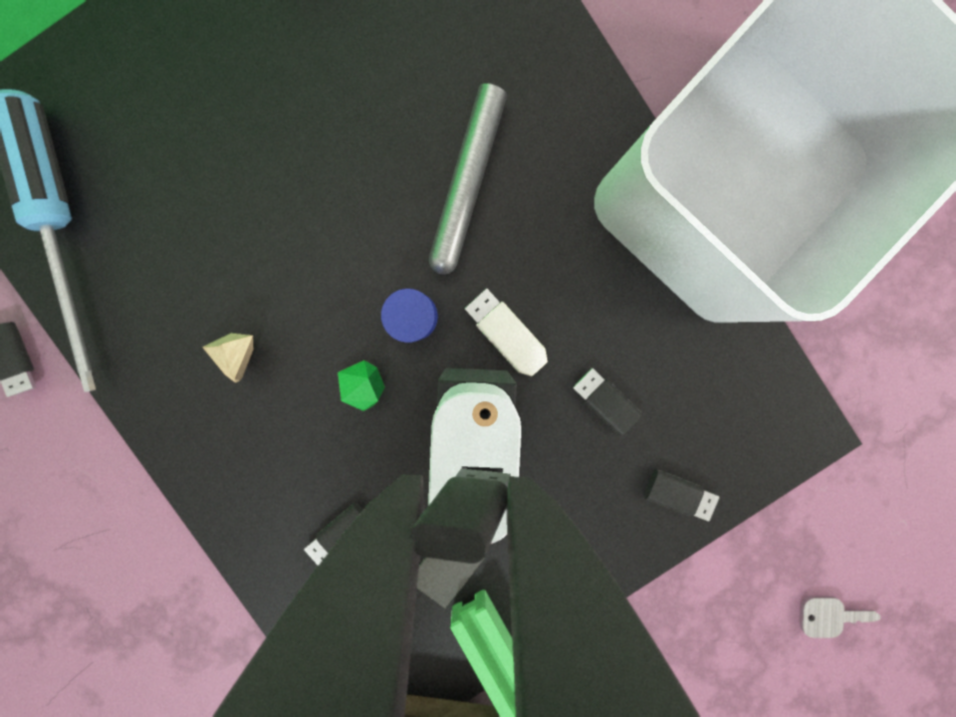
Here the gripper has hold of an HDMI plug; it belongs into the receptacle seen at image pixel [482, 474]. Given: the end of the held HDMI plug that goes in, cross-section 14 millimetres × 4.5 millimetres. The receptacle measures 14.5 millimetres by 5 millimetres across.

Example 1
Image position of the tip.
(485, 478)

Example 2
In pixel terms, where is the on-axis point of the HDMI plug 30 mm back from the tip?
(454, 531)

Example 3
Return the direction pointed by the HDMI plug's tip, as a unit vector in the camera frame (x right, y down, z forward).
[0.25, -0.18, 0.95]

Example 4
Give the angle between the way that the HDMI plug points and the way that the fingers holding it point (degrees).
28°

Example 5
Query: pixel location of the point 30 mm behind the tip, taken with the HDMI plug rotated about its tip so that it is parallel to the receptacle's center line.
(488, 516)

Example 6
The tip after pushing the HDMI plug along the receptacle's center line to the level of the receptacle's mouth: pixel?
(482, 446)

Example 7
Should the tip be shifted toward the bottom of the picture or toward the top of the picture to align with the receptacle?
down

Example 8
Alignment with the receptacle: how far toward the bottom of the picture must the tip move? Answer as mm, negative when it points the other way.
10

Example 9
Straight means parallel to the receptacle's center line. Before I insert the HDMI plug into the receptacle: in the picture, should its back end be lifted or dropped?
Lifted

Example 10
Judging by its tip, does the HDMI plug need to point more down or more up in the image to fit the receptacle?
down

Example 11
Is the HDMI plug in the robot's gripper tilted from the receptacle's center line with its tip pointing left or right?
right

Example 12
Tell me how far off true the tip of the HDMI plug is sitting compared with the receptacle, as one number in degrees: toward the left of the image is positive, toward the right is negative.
-15°
